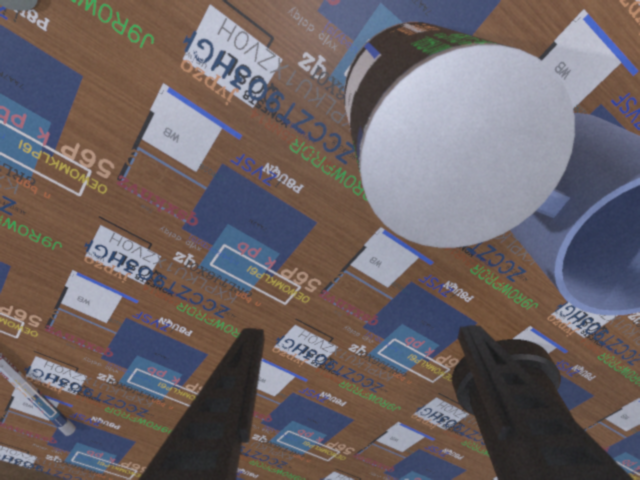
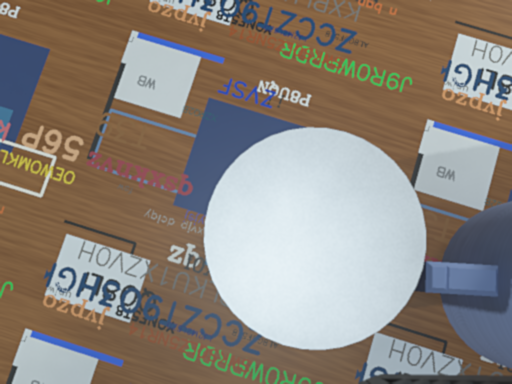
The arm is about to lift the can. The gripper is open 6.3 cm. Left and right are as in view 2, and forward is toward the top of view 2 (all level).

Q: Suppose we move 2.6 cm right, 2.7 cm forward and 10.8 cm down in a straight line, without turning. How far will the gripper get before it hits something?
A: About 4.3 cm
